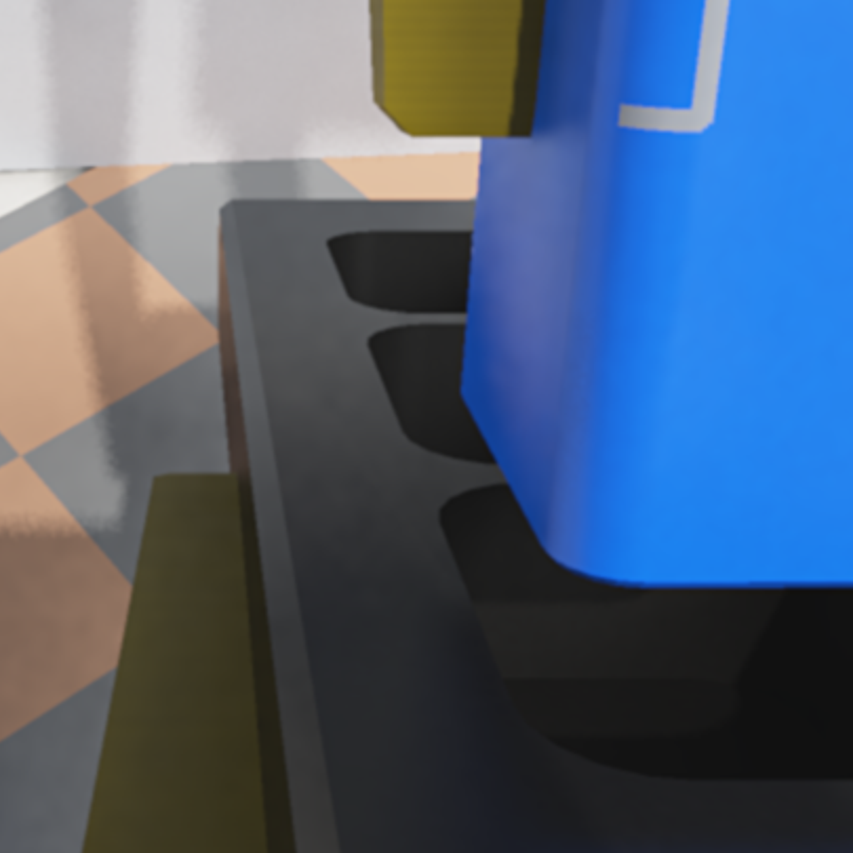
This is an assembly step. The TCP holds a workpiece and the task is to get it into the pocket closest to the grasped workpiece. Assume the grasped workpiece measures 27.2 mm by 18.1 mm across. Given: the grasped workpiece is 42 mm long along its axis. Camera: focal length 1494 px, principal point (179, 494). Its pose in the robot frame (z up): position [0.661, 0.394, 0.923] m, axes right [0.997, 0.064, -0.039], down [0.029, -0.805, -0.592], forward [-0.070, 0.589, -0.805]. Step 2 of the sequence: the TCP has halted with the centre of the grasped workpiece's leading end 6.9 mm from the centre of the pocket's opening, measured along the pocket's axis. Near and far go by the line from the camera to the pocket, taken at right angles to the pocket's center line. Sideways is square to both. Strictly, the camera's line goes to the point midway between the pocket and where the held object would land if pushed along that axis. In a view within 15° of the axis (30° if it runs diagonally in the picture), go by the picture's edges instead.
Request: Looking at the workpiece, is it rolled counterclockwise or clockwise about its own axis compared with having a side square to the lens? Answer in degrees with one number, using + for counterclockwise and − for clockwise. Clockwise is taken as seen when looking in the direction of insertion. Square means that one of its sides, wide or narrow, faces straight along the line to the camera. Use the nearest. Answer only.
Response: 20

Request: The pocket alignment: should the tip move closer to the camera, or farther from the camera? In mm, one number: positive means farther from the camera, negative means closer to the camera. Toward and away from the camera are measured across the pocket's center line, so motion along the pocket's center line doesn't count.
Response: -0.1

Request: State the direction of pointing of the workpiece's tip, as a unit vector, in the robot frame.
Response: [0.00, -0.51, -0.86]

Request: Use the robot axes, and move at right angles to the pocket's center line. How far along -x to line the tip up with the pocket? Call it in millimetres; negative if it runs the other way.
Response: -2.0

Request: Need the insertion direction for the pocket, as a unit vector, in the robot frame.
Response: [0.00, -0.52, -0.85]

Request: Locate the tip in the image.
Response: (677, 470)

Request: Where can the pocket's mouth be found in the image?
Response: (703, 601)

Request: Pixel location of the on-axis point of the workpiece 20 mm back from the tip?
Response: (734, 56)

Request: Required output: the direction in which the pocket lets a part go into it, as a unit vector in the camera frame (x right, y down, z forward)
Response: [0.00, 0.93, 0.38]

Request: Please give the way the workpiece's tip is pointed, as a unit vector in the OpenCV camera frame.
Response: [0.00, 0.92, 0.39]

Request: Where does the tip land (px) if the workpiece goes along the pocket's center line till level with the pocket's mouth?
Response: (660, 594)

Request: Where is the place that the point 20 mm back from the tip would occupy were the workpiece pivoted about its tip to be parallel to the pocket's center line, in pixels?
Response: (733, 55)

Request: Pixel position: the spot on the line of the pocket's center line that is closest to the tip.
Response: (721, 476)
